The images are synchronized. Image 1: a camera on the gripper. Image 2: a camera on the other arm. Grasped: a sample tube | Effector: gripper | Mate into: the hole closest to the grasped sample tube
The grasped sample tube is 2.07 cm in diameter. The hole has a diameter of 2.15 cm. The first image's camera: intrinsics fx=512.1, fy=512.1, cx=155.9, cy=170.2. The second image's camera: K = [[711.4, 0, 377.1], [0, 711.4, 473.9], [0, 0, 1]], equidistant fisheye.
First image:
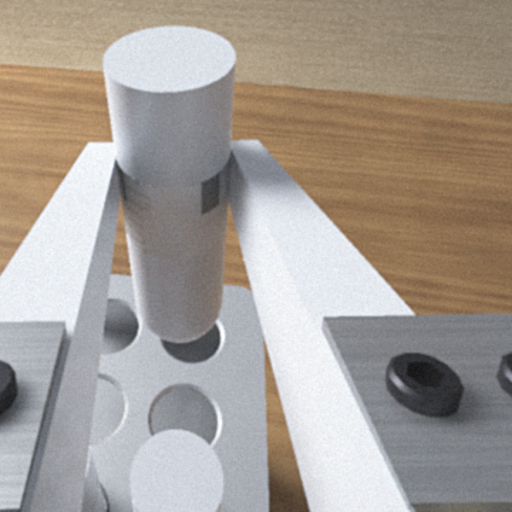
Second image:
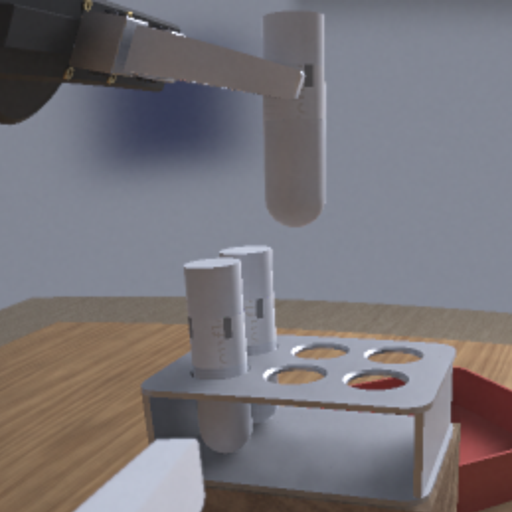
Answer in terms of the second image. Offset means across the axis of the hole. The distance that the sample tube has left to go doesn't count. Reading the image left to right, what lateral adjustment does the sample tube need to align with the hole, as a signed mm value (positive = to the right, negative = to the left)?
-2.3 mm
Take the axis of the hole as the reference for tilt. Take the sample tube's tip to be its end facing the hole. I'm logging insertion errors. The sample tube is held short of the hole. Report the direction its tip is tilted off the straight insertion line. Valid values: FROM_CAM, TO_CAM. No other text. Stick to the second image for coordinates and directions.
TO_CAM
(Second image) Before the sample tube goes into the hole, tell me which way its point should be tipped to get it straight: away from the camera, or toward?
Away
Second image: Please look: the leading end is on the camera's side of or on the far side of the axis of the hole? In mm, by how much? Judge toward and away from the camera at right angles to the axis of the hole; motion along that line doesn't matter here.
Far side, 1.7 mm
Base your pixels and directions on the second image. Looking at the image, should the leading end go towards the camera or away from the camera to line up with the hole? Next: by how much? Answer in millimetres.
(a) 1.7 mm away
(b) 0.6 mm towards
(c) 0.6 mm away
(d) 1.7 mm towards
d
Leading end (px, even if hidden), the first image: [179, 320]
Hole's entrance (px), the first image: [184, 418]
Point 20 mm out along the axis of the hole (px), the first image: [186, 389]
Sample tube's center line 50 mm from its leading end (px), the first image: [173, 171]
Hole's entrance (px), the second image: [295, 374]
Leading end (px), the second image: [295, 226]
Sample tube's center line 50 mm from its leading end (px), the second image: [293, 83]
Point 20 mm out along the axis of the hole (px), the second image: [292, 320]
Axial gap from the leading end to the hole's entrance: 53.1 mm
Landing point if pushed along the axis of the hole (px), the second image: [301, 372]
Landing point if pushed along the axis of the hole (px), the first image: [177, 412]
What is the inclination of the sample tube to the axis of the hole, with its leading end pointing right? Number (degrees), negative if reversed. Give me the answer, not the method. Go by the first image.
2
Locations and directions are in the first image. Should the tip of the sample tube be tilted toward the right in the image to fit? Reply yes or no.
no
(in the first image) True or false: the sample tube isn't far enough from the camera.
False
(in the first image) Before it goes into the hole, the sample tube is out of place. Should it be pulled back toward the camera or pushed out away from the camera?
Pulled back
